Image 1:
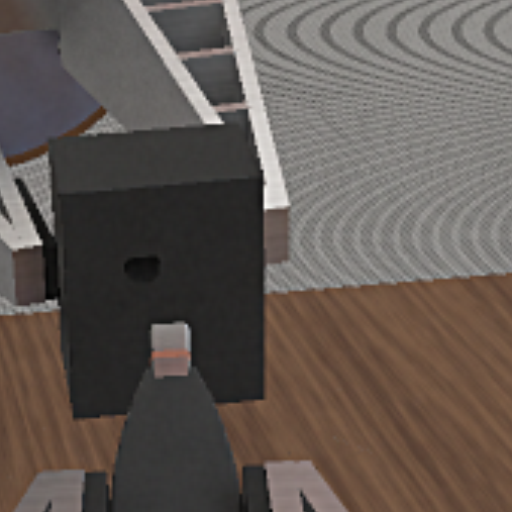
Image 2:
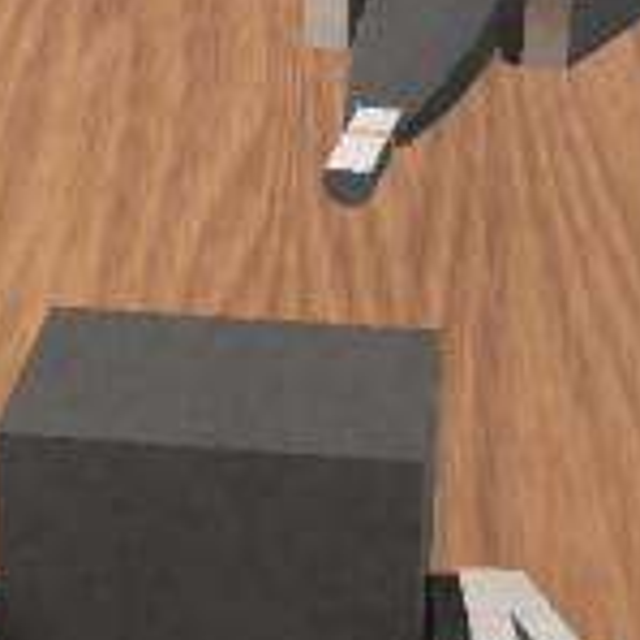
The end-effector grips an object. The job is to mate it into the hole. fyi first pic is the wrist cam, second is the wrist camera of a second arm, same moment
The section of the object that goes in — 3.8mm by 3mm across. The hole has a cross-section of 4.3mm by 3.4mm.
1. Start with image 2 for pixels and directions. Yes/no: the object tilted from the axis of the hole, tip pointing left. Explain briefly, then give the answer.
Tip at [347, 182]
30 mm back along its center line: [430, 29]
If it were straight, that would be at [382, 40]
The difference has a component of 44.4 px right
At about 12.49 px/mm, that's 44.4 / 12.49 = 3.6 mm
Its back end leans asin(3.6 / 30) = 7° that way, so its tip points left
Answer: yes
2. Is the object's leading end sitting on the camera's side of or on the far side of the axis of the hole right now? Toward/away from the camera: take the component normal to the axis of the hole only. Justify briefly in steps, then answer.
Image 2: tip at [347, 182], hole at [287, 472]
Image 1: tip at [169, 333], hole at [142, 267]
Let g be the gap along the axis, d the offset away from image 2's camera, and s the offset to the right in image 2
s ≈ -0.5 mm
In image 2 it looks 20.3 mm out along the axis: 0.5 g - 0.87 d = 20.3
In image 1 it looks 6.9 mm out along the axis: 0.47 g + 0.88 d - 0.02 s = 6.9
Solving: g = 28.1 mm, d = -7.2 mm
Answer: camera's side
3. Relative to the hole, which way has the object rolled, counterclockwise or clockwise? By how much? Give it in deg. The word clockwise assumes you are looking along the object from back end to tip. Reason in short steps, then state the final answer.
Across its tip, its midline runs from [321, 180] to [374, 185]
Matched to the hole, that would run from [321, 180] to [374, 185]
So it's rolled about 0°
Answer: 0°
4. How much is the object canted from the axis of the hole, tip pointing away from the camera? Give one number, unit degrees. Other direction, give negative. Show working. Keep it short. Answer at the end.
Tip at [347, 182]
30 mm back along its center line: [430, 29]
If it were straight, that would be at [382, 40]
The difference has a component of 23.2 px towards the camera
At about 11.88 px/mm, that's 23.2 / 11.88 = 2.0 mm
Its back end leans asin(2.0 / 30) = 4° that way, so its tip points away from the camera
Answer: +4
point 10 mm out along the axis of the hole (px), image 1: [154, 308]
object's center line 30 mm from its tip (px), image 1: [175, 500]
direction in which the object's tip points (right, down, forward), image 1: [-0.03, -0.38, 0.93]
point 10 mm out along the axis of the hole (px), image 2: [305, 396]
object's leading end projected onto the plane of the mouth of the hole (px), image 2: [303, 365]
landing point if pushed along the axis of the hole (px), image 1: [132, 211]
